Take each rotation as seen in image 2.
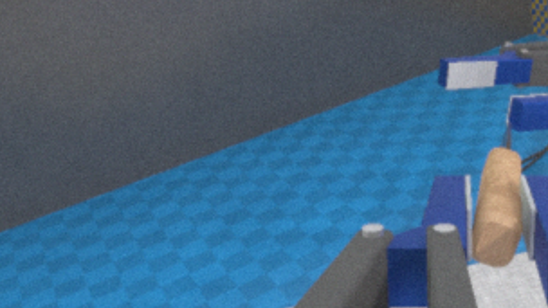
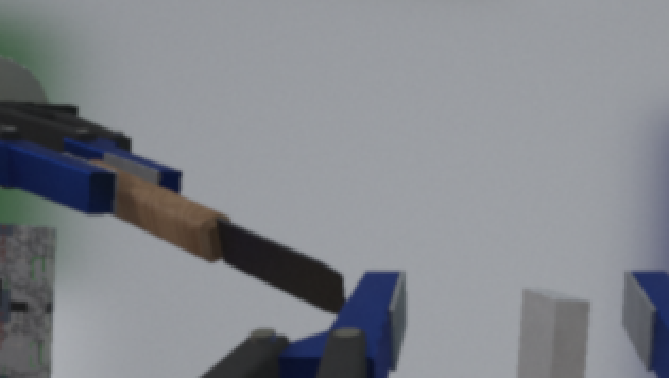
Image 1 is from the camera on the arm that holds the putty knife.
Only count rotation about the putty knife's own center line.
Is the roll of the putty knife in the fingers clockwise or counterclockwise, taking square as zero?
Counterclockwise
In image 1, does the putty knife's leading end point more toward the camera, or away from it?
Away
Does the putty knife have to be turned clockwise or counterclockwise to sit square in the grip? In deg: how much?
18.2 degrees clockwise
